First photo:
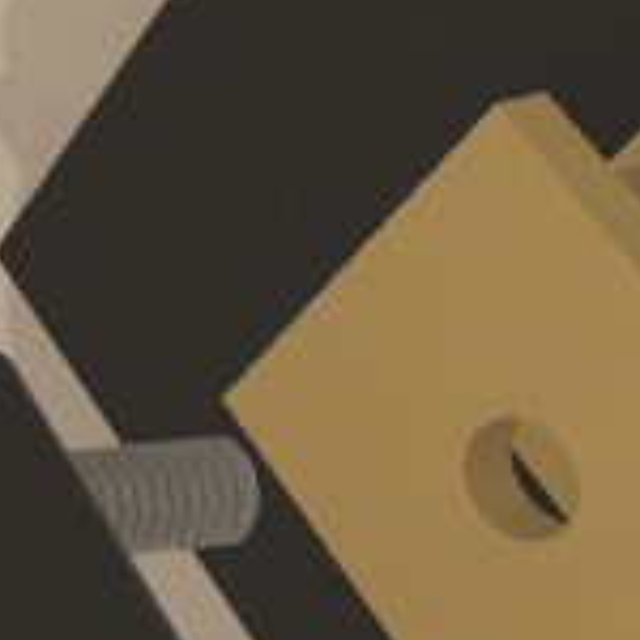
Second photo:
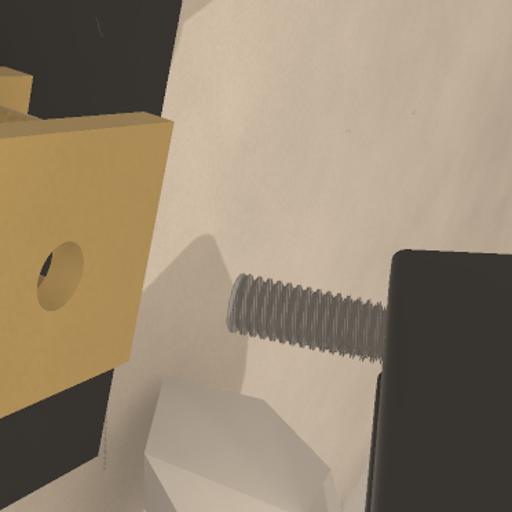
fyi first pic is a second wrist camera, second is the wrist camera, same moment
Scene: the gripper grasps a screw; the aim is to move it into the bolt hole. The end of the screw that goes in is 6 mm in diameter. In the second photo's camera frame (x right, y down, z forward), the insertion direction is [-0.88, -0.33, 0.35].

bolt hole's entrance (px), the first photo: [520, 479]
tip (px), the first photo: [227, 490]
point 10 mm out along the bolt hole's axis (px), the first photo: [390, 524]
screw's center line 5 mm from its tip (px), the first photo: [143, 498]
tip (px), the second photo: [235, 302]
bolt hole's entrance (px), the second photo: [60, 276]
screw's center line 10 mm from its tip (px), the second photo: [337, 324]
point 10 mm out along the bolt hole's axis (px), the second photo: [147, 311]
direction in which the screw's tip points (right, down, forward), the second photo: [-0.97, -0.20, 0.16]
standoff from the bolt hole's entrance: 16.2 mm
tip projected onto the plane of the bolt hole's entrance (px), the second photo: [96, 248]
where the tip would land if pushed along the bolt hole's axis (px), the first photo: [439, 422]
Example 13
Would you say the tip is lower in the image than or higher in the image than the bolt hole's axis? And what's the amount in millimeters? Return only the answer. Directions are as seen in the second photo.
higher, 3.8 mm
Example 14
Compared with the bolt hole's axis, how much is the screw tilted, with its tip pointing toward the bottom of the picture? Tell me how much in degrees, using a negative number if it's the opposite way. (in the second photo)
+9
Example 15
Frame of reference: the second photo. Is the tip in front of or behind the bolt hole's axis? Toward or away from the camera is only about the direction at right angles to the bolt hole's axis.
behind
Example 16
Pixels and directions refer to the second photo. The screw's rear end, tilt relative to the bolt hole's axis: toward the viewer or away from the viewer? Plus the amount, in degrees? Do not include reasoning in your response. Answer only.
away, 11°
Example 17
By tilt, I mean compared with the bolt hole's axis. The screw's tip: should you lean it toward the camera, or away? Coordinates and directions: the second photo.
away
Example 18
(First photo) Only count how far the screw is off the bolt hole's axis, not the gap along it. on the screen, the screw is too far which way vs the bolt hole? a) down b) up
b
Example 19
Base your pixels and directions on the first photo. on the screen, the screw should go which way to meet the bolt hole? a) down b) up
a
